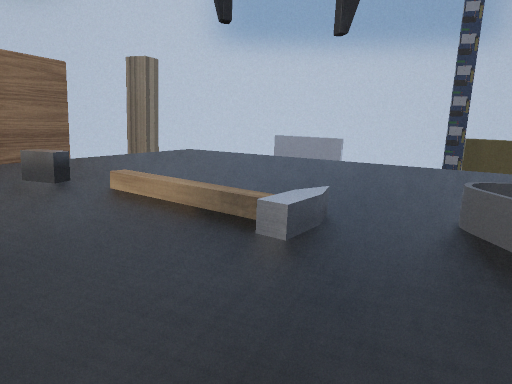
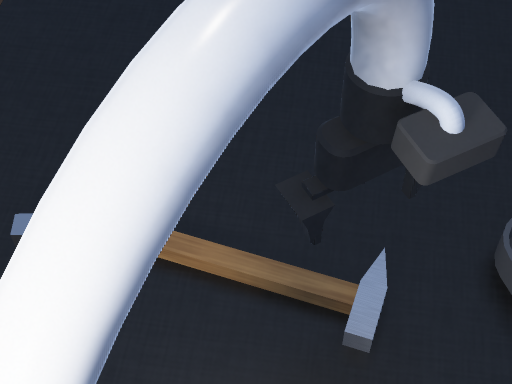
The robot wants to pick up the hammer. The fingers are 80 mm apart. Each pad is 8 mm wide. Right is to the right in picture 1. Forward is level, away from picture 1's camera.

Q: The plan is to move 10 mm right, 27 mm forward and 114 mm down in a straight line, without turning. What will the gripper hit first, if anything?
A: Nothing
